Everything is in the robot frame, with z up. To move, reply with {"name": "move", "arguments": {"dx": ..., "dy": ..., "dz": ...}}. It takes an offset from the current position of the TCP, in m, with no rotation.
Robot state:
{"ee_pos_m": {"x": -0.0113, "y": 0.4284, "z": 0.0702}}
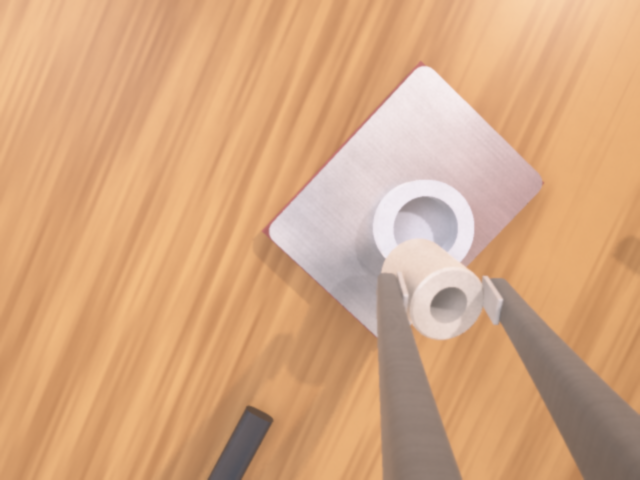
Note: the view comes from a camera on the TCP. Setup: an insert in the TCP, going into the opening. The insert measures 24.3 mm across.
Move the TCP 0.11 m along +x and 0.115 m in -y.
{"name": "move", "arguments": {"dx": 0.1100, "dy": -0.1150, "dz": 0.0000}}
